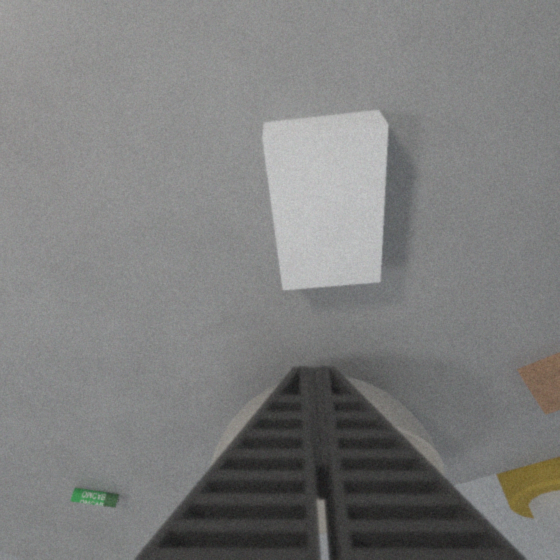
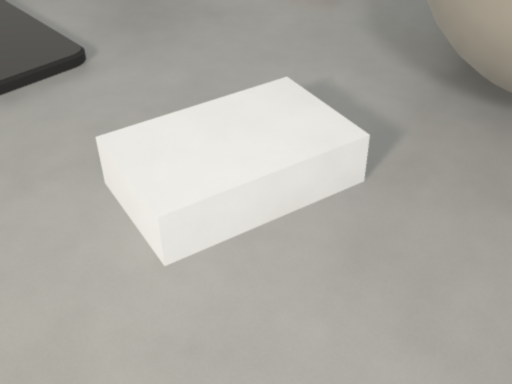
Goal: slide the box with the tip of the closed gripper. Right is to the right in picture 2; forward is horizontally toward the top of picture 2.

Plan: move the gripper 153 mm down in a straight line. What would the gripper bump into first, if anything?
The box
